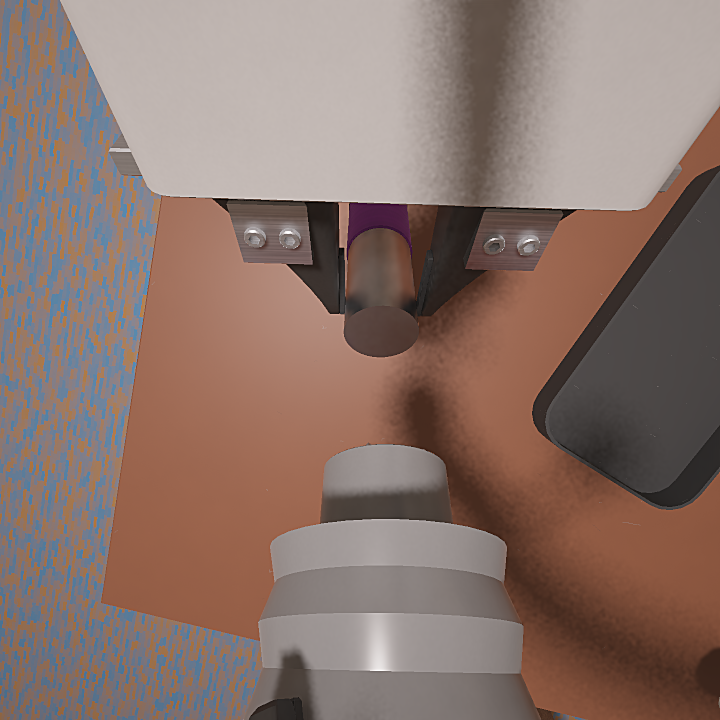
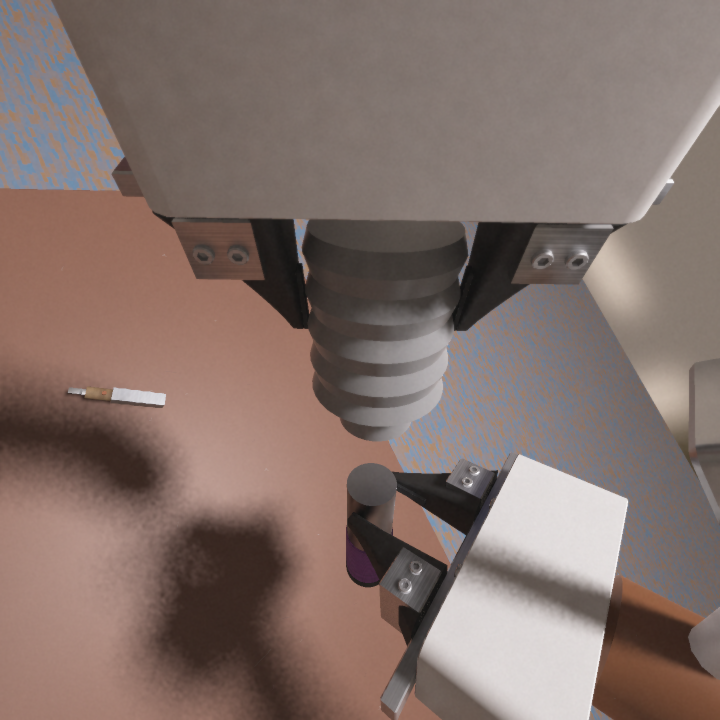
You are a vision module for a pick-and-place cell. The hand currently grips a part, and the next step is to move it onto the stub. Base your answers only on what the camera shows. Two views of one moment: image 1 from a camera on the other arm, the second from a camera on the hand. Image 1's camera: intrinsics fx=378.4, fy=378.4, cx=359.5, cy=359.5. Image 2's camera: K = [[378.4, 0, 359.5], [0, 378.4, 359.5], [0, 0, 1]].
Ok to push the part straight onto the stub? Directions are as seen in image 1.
Yes. It's lined up and straight, so slide it straight on.
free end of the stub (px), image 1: (381, 333)
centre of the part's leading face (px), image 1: (384, 470)
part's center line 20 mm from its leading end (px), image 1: (386, 564)
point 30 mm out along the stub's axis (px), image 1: (383, 417)
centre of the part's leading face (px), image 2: (375, 414)
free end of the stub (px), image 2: (371, 483)
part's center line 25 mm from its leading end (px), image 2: (378, 363)
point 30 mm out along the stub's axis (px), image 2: (374, 439)
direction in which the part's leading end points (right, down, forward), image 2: [-0.01, 0.81, 0.59]
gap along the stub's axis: 44.6 mm
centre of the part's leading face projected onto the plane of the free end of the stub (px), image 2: (371, 483)
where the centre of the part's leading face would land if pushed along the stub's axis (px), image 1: (381, 333)
